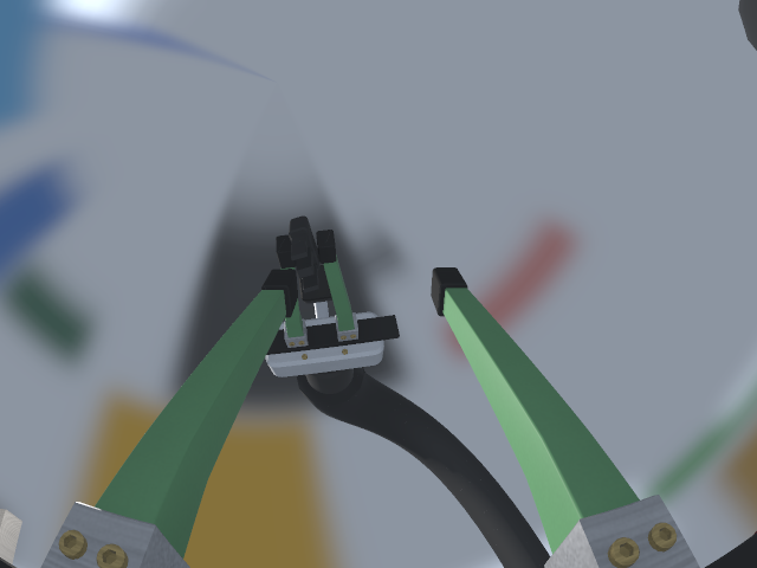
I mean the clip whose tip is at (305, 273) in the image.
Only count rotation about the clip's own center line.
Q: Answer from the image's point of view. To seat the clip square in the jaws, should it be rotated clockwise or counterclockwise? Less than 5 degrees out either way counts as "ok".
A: clockwise
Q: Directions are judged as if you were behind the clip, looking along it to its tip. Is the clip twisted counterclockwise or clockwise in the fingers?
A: clockwise
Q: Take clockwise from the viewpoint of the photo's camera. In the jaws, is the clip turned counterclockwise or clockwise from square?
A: counterclockwise
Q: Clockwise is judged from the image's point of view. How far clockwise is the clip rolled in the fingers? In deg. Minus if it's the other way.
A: -10
